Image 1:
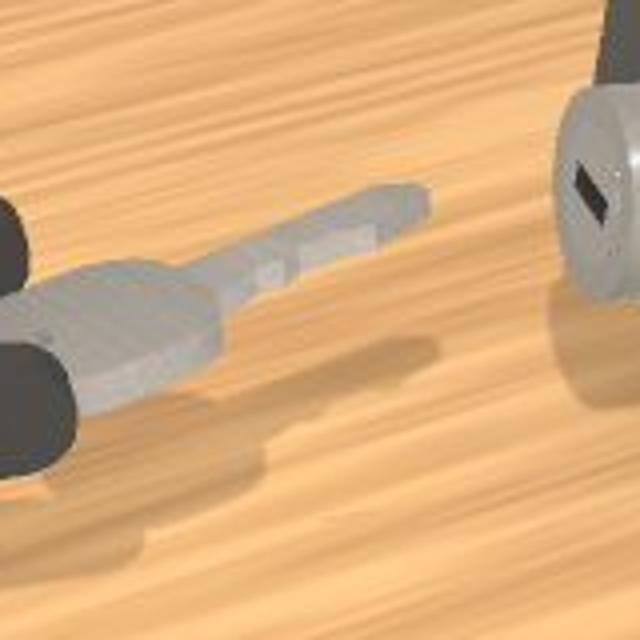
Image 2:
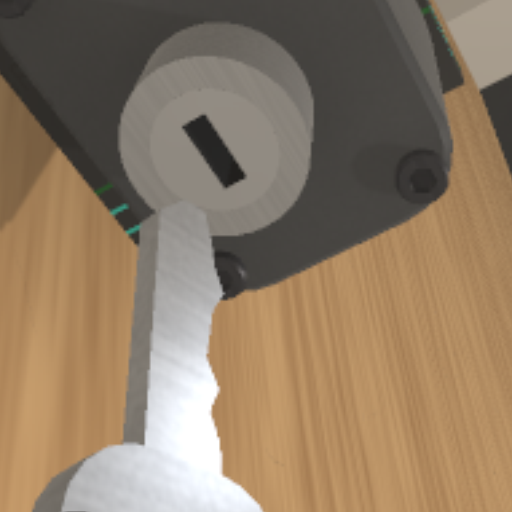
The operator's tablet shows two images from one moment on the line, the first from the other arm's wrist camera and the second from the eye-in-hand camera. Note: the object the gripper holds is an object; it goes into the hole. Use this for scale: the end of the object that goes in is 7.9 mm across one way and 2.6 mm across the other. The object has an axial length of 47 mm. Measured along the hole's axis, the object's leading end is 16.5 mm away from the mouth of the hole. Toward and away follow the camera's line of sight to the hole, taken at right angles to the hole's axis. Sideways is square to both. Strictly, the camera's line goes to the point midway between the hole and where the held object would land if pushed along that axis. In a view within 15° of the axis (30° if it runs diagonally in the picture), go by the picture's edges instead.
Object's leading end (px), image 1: (422, 198)
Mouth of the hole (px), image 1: (591, 194)
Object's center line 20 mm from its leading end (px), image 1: (248, 271)
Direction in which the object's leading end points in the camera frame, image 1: [0.86, -0.39, 0.32]
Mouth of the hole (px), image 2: (215, 152)
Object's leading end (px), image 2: (185, 212)
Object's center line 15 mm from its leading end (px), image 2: (179, 349)
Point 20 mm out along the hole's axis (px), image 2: (187, 245)
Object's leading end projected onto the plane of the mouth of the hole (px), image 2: (208, 139)
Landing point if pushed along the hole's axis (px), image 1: (586, 184)

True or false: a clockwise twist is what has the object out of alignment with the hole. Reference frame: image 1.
False

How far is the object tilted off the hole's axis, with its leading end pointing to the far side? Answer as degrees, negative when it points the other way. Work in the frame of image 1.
14

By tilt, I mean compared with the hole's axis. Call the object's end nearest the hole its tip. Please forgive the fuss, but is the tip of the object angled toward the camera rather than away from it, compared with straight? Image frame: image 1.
No

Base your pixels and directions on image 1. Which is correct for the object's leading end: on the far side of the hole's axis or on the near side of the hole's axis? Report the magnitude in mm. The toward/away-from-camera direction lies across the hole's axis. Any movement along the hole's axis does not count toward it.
1.2 mm to the far side

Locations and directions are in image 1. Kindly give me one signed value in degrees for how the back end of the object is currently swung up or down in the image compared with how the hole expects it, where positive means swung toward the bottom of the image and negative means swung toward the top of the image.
+16°
